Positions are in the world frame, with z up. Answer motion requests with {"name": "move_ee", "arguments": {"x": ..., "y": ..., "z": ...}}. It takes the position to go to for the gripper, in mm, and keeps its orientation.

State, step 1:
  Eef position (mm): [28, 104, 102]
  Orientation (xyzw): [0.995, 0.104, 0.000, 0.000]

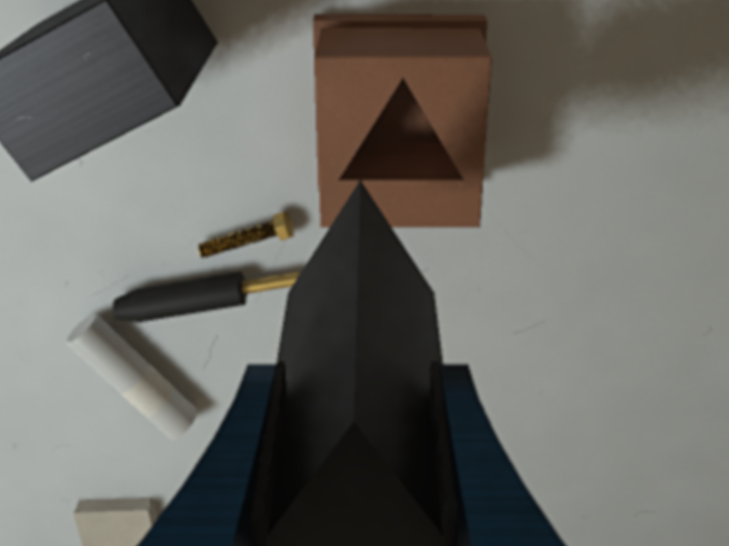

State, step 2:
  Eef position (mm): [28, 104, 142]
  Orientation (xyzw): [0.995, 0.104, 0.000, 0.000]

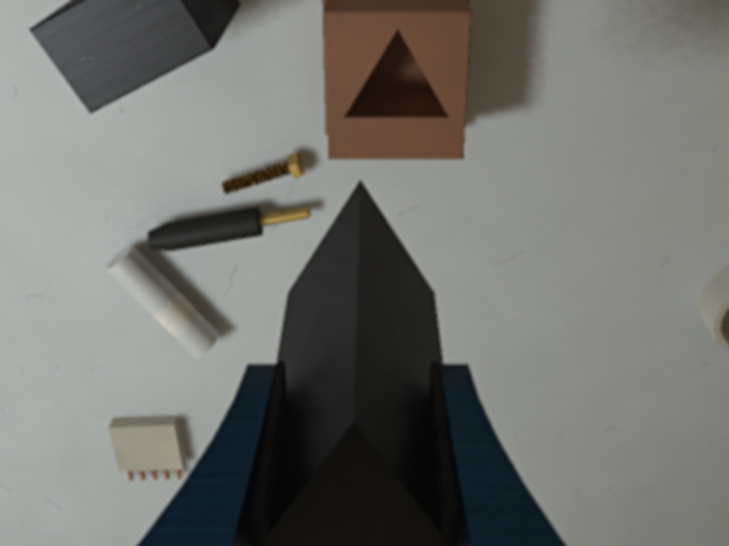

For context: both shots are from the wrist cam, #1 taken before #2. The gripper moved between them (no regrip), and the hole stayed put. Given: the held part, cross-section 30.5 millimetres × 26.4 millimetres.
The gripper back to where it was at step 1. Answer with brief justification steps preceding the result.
Now at [28, 104, 142]
Move by [0, 0, -40]
x: 28 + 0 = 28
y: 104 + 0 = 104
z: 142 - 40 = 102
So: {"name": "move_ee", "arguments": {"x": 28, "y": 104, "z": 102}}
